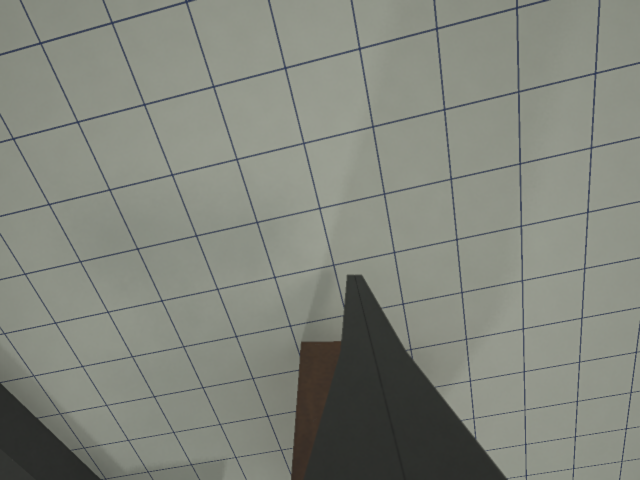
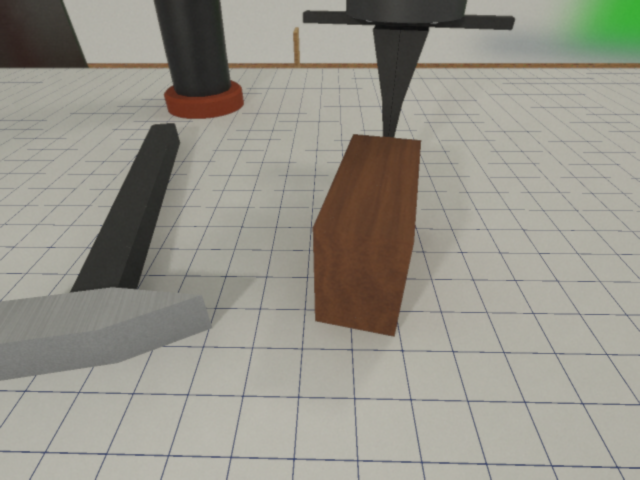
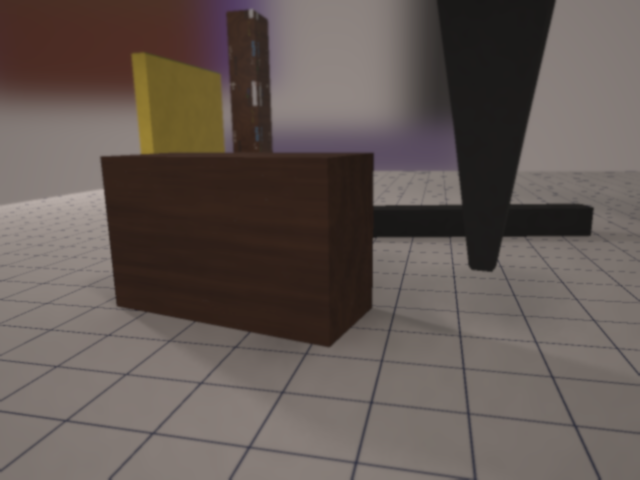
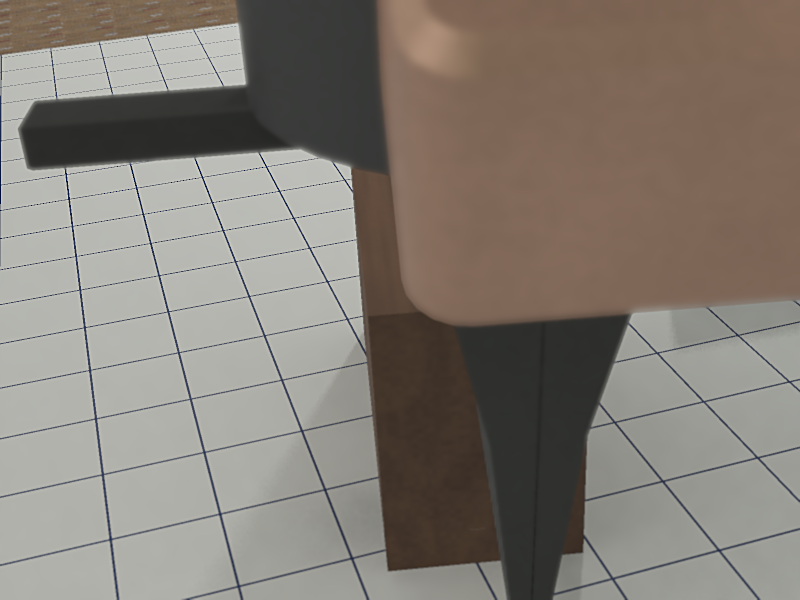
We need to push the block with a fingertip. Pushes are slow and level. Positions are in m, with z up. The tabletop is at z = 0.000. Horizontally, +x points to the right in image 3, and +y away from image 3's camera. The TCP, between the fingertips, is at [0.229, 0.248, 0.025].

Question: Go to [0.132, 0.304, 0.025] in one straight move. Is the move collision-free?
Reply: No.
